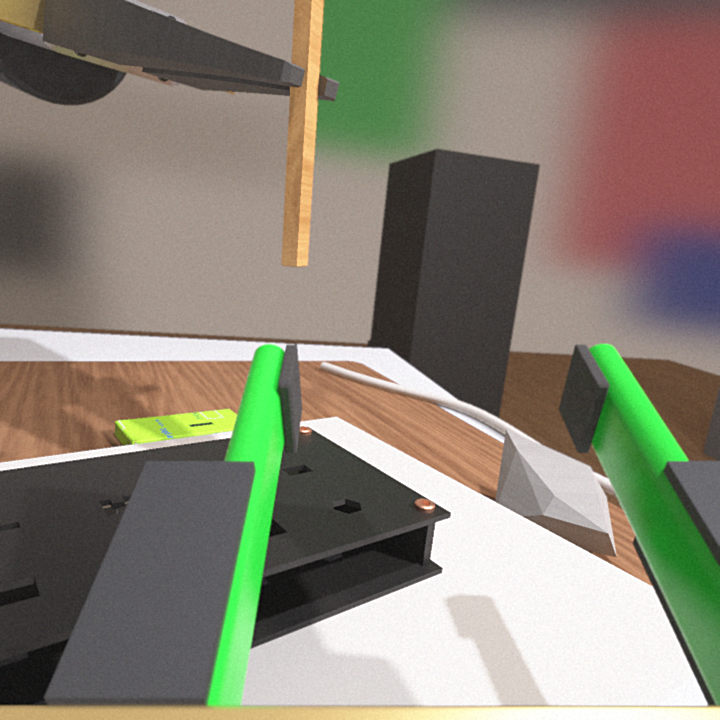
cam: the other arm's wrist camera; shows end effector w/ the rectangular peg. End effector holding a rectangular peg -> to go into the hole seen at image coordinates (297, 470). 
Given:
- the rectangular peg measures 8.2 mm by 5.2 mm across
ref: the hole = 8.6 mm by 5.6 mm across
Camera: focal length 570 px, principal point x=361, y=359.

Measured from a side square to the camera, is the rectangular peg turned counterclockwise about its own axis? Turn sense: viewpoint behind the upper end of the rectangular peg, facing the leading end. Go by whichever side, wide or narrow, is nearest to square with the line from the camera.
No

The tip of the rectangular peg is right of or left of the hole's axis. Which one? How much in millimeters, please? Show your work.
Leading end at x=294, y=266, hole at x=297, y=470
Gap along the axis ≈ 63.6 mm
Pushed straight in, it lands at x=279, y=456
Its miss has a component of 18.9 px left
Scale that way ≈ 3.07 px/mm
Offset = 18.9 / 3.07 = 6.2 mm
=> 6.2 mm left

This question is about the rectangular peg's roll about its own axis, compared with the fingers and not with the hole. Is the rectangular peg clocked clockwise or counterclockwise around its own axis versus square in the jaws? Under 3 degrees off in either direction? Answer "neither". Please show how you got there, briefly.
Across its leading end, its midline runs from x=286, y=265 to x=302, y=266
Square in the fingers, that would run from x=288, y=265 to x=300, y=266
So it's rolled about 22° counterclockwise
=> Counterclockwise

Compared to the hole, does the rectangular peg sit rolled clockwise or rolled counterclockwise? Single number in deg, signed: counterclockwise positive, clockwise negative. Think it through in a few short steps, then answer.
Across its leading end, its midline runs from x=286, y=265 to x=302, y=266
Matched to the hole, that would run from x=290, y=265 to x=298, y=266
So it's rolled about 34° counterclockwise
=> 34

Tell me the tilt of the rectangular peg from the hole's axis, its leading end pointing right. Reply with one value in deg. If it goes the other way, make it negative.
1

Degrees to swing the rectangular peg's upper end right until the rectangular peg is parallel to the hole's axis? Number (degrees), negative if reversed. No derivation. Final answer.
1

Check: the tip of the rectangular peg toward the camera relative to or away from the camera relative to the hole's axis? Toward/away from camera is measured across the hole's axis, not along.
Away

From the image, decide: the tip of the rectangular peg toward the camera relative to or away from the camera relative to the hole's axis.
Away

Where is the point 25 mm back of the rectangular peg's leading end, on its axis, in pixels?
x=299, y=182

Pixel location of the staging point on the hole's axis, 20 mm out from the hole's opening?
x=302, y=410

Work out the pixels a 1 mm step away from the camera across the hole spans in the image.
1.3

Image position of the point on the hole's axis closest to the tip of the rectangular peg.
x=314, y=270

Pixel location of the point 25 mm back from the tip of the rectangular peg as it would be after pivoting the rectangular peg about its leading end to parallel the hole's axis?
x=300, y=183
